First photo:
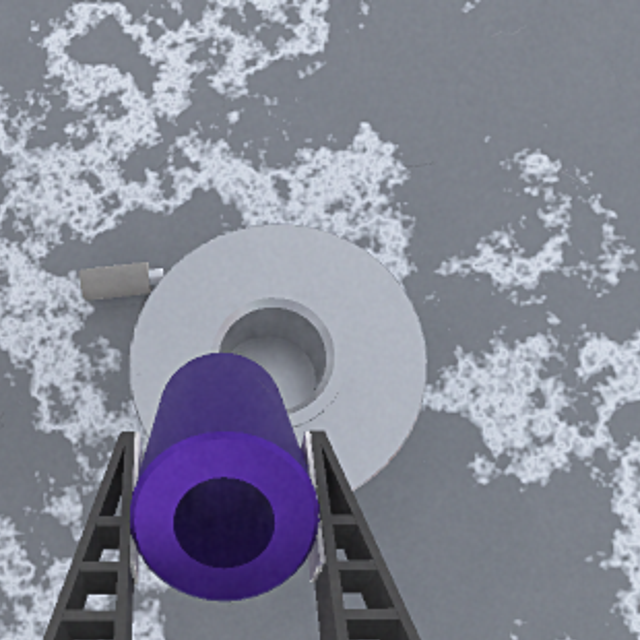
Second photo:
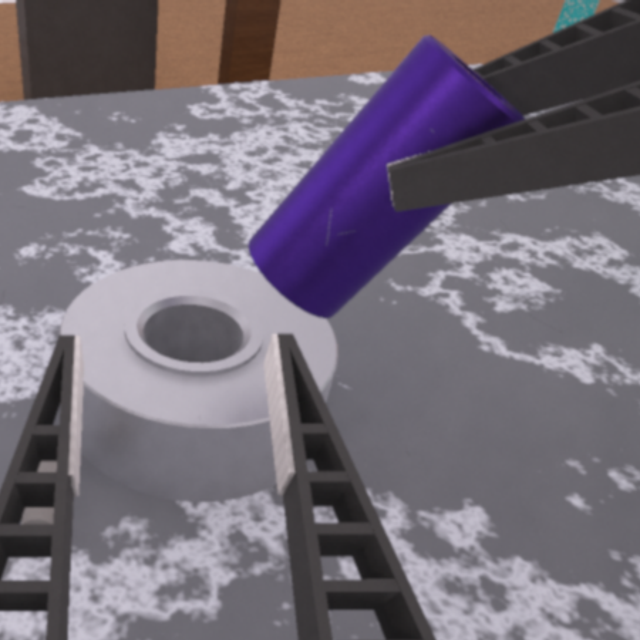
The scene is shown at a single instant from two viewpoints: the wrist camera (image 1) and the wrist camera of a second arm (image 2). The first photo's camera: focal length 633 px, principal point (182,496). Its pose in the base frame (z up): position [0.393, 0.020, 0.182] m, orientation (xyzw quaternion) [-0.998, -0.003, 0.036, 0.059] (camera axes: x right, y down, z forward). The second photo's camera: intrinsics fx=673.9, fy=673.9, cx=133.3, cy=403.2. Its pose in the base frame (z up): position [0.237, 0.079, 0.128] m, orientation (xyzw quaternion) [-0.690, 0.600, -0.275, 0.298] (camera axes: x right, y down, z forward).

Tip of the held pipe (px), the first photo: (220,414)
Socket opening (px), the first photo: (272,356)
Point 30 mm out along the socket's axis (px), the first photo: (281,313)
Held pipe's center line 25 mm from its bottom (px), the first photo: (221,451)
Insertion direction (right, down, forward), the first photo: [0.07, 0.12, 0.99]
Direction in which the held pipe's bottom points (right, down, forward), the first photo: [0.05, -0.41, 0.91]
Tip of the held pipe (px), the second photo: (293,275)
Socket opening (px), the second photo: (193,327)
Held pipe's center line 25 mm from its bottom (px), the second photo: (364,200)
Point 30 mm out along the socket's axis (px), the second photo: (202,237)
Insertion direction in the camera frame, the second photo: [-0.02, 0.74, 0.67]
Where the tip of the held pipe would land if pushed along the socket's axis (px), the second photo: (274,364)
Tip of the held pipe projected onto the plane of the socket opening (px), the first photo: (221,440)
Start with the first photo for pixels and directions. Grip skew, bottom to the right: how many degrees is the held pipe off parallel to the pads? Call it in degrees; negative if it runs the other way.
2.5
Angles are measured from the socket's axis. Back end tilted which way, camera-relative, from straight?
Toward the camera.
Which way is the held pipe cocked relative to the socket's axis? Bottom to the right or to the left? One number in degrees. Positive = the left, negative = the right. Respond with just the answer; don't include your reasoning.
4.3
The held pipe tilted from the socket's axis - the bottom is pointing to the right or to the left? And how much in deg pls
4.3° left
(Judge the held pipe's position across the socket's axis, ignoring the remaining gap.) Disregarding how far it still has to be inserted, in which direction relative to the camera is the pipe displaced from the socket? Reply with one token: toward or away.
toward
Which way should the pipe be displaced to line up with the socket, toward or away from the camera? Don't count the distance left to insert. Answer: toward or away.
away
